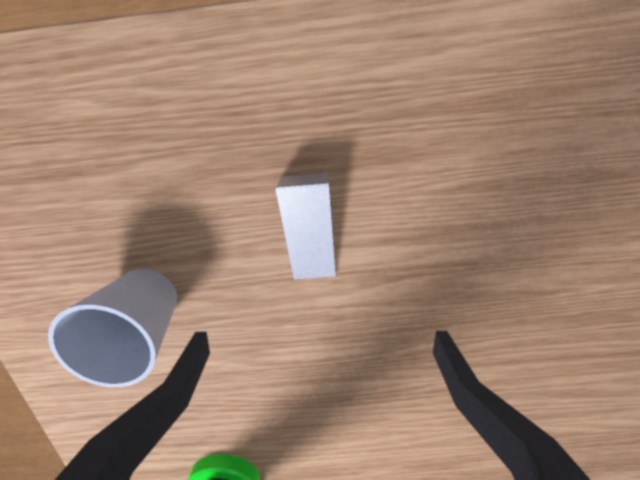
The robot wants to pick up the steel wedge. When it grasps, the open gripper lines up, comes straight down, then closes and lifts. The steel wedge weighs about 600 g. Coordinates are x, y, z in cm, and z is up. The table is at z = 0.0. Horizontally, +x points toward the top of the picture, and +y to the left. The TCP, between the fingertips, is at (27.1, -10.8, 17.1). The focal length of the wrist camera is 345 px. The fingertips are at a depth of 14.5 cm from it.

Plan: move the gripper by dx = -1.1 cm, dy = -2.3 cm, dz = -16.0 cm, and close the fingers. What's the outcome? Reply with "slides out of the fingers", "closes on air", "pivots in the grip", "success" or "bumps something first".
bumps something first

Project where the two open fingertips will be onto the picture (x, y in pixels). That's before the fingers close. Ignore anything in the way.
(292, 227) and (402, 227)

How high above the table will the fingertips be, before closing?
1.1 cm

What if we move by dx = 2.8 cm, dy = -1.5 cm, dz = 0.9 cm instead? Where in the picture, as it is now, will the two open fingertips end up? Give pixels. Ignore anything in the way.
(231, 299) and (491, 298)

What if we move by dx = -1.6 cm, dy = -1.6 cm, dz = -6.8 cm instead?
(270, 289) and (424, 289)

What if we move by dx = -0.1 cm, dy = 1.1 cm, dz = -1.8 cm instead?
(197, 319) and (399, 318)

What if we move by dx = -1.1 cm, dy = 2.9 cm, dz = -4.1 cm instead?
(181, 307) and (355, 307)
